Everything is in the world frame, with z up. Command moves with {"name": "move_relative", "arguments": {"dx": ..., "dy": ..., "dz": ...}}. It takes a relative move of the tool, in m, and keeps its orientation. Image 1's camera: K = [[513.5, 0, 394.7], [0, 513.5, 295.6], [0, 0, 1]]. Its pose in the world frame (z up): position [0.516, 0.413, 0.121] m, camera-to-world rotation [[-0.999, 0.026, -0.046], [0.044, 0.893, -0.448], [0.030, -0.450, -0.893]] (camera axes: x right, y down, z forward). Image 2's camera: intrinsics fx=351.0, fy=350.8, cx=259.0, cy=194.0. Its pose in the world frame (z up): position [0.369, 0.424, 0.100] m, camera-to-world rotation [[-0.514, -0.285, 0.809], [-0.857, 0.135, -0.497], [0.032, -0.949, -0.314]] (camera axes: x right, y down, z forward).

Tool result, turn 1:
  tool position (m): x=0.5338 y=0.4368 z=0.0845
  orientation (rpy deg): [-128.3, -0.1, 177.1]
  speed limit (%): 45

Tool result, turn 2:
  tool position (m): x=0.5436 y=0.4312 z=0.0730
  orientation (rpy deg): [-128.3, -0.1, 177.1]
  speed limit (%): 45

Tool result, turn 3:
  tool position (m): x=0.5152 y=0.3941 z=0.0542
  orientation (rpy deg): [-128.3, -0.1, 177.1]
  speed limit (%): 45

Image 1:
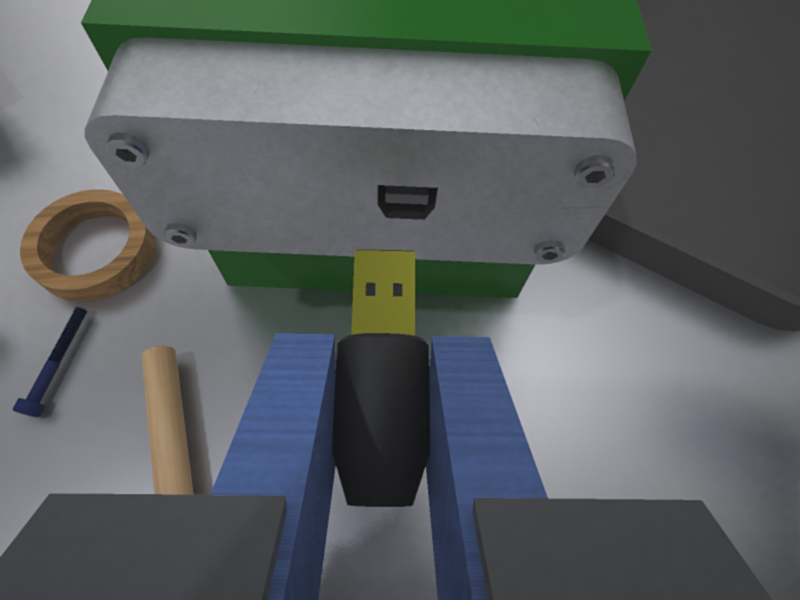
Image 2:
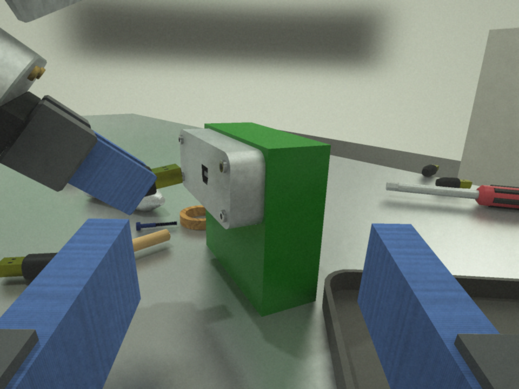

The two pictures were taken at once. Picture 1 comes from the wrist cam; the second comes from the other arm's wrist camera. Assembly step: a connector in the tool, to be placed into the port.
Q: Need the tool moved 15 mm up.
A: {"name": "move_relative", "arguments": {"dx": 0.0000, "dy": 0.0000, "dz": 0.0150}}
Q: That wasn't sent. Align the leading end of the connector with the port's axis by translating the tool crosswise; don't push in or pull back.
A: {"name": "move_relative", "arguments": {"dx": -0.0028, "dy": 0.0002, "dz": -0.0009}}
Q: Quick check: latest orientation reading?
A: [-128.3, -0.1, 177.1]
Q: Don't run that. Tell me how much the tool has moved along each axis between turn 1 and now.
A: x=-0.0186 y=-0.0427 z=-0.0303
